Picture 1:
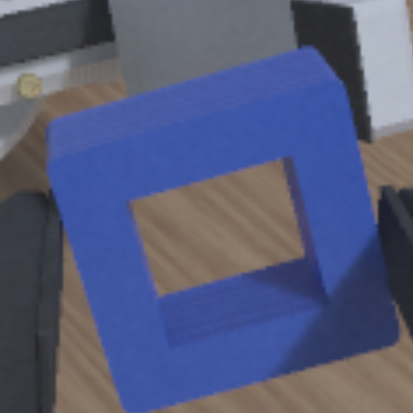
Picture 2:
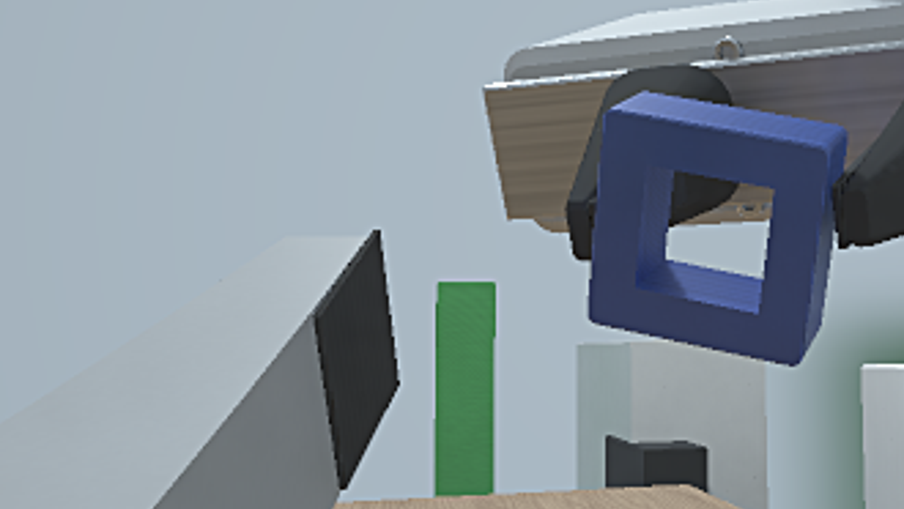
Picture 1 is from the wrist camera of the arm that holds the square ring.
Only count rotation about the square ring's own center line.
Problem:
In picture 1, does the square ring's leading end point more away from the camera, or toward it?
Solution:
Away
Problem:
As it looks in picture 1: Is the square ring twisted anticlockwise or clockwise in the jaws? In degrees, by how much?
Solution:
Anticlockwise, 15°
